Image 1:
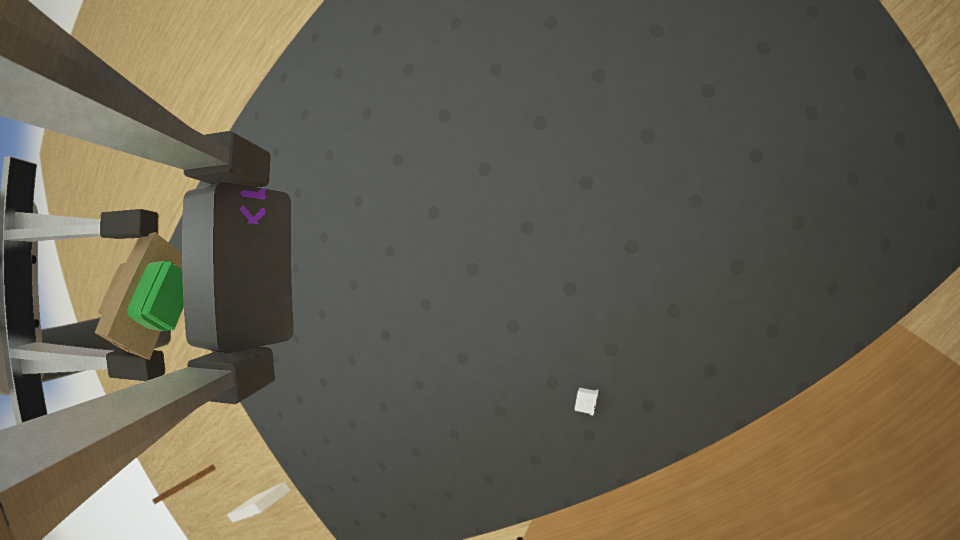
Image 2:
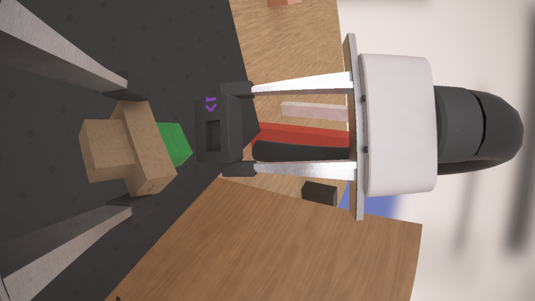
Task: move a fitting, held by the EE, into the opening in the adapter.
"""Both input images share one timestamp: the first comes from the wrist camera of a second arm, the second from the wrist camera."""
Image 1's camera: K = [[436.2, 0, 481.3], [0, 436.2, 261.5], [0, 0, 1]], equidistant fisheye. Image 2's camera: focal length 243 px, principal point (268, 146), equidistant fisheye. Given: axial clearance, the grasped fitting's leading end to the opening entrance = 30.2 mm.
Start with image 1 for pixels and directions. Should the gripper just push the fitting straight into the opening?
No. Swing the fitting's tail end 2° to the near side, pivoting on its tip. Twist it 32° clockwise, as seen from its tail end. Move the fitting 5.1 mm toward the top of the picture and 0.6 mm to the near side. Then guide it straight in.
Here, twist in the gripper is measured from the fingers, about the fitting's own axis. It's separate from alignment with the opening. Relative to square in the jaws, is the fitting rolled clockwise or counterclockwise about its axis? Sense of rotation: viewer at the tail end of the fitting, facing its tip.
Counterclockwise
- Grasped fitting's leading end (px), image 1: (172, 296)
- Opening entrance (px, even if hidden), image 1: (216, 283)
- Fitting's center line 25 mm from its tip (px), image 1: (146, 295)
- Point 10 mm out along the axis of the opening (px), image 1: (200, 282)
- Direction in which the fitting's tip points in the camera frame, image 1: [0.93, -0.05, -0.37]
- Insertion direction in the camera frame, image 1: [0.94, -0.02, -0.34]
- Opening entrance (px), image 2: (212, 136)
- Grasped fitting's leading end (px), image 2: (180, 144)
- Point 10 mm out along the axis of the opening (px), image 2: (203, 135)
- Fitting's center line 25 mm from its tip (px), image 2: (145, 146)
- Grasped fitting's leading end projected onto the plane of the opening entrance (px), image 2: (212, 143)
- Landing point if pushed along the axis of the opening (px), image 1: (217, 299)
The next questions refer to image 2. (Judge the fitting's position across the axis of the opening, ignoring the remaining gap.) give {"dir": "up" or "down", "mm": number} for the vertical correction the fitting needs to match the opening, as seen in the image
{"dir": "up", "mm": 5.1}
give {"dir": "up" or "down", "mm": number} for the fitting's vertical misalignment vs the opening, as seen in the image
{"dir": "down", "mm": 5.1}
